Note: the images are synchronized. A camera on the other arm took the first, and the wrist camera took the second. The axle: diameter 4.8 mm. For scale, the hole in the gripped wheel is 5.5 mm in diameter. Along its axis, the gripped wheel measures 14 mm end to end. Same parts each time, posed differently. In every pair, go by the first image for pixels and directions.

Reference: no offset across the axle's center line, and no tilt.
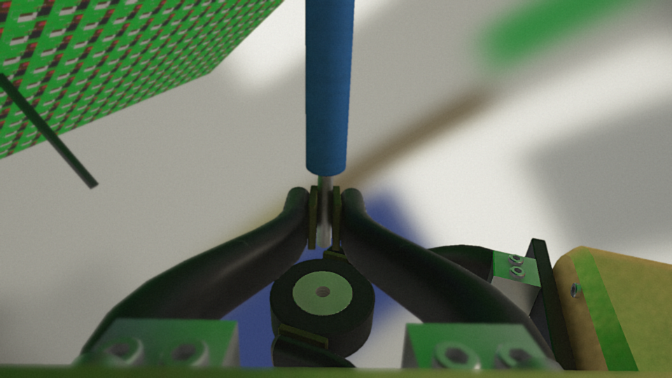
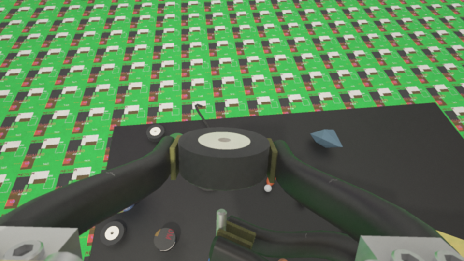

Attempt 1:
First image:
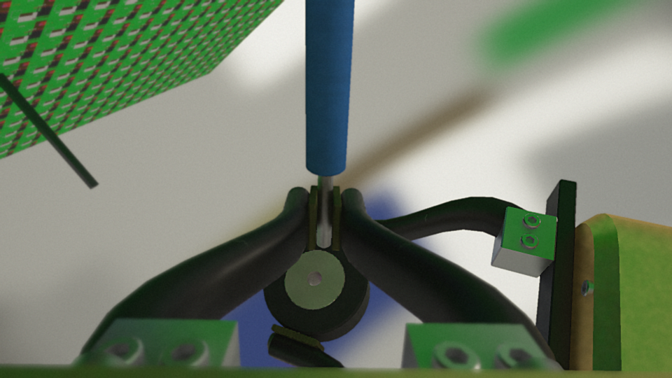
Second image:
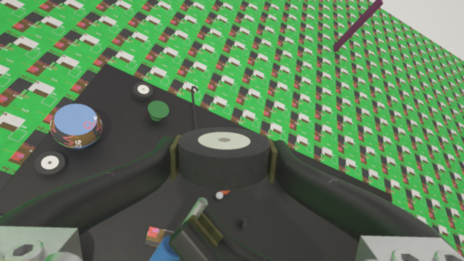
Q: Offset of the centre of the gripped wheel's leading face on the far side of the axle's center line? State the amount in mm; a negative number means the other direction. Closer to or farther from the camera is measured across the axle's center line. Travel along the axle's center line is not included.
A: 1.1
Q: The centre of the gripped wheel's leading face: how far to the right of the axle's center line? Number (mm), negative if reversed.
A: -3.1
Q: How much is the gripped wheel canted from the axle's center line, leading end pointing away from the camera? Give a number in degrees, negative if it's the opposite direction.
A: -27
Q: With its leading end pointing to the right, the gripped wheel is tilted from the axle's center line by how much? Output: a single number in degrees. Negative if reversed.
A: -11
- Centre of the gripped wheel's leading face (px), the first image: (314, 278)
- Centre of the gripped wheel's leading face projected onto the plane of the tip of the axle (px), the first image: (314, 243)
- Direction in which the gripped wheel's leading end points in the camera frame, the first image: [-0.14, -0.54, -0.83]

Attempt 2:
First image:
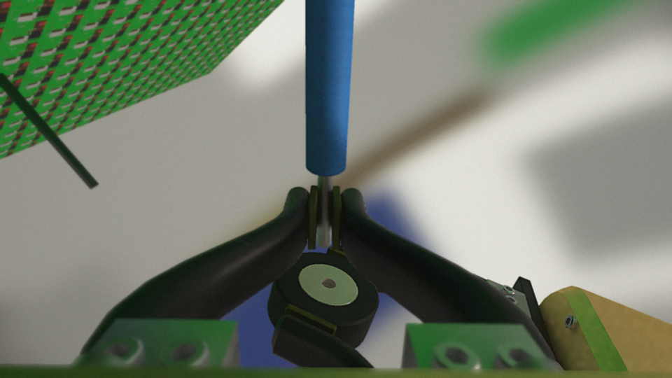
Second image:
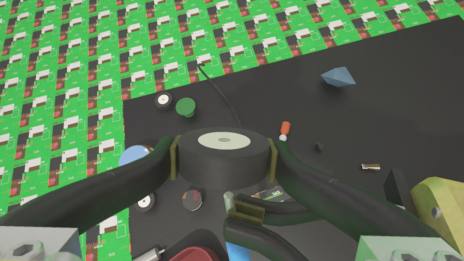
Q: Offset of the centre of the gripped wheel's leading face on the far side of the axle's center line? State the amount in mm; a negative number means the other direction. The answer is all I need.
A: -0.8
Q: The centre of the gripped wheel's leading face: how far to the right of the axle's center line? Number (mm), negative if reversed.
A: 2.1
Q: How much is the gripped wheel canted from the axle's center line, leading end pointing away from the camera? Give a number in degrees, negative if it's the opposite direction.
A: 6
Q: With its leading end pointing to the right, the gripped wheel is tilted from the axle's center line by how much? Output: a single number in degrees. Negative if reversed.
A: 14
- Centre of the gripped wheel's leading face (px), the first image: (328, 283)
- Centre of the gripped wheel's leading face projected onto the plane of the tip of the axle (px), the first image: (329, 246)
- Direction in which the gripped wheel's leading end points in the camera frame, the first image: [0.27, -0.88, -0.39]

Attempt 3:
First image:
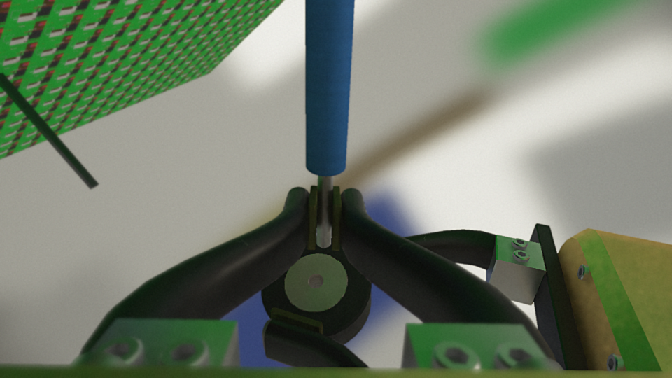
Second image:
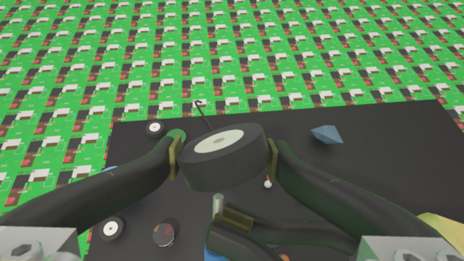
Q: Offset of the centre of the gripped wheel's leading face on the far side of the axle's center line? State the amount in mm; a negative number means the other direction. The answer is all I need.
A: -3.6
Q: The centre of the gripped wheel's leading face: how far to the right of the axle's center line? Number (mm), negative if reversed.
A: -2.6
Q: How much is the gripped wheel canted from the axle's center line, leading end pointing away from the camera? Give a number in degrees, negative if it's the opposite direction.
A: -20
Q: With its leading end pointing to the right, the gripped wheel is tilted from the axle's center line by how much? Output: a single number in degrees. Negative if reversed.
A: -6
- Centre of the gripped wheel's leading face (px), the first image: (315, 281)
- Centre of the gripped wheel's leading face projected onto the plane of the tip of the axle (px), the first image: (316, 251)
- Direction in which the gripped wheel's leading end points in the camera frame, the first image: [-0.07, -0.65, -0.76]
